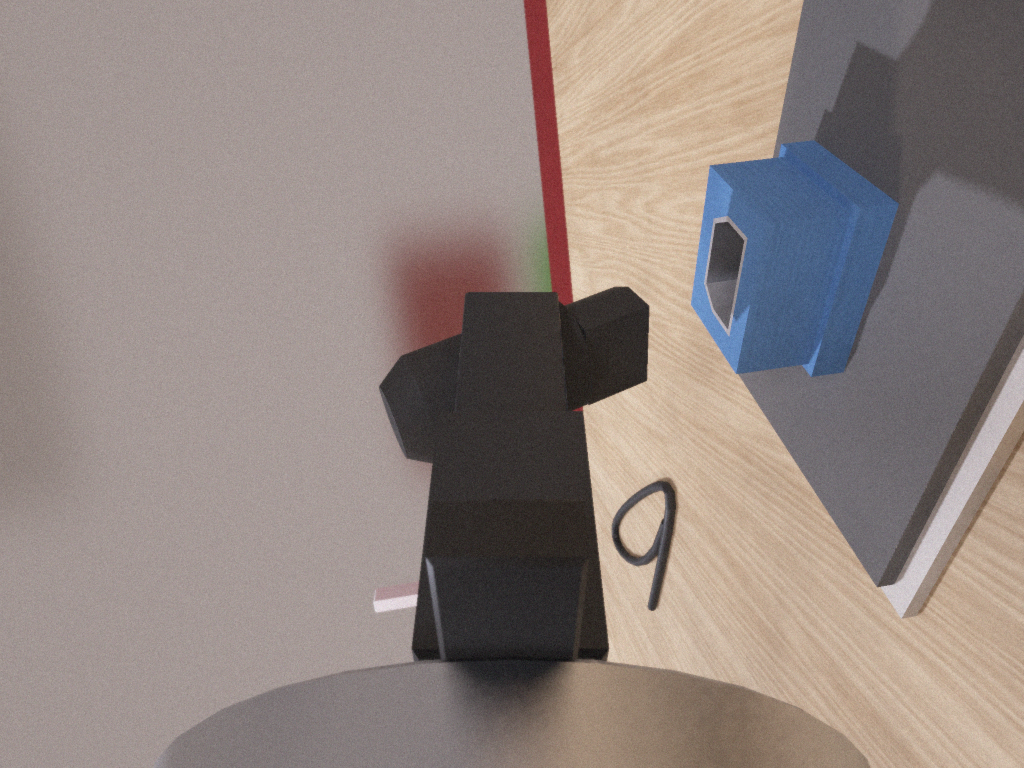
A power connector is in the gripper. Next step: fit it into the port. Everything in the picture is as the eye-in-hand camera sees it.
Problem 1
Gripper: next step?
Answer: Tilt the power connector's tail end 12° toward the top of the picture and 11° away from the viewer, pivoting on its leading end. Move the power connector 10 mm toward the top of the picture and 7 mm toward the viewer. Then guide it straight in.
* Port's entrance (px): [722, 270]
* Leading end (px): [632, 328]
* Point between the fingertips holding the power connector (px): [511, 359]
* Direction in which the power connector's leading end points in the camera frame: [0.90, -0.36, 0.24]
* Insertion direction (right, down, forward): [0.99, -0.14, 0.09]
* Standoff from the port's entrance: 19 mm
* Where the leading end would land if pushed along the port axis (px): [714, 317]
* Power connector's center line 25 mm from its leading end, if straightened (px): [519, 343]
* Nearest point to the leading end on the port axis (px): [635, 281]
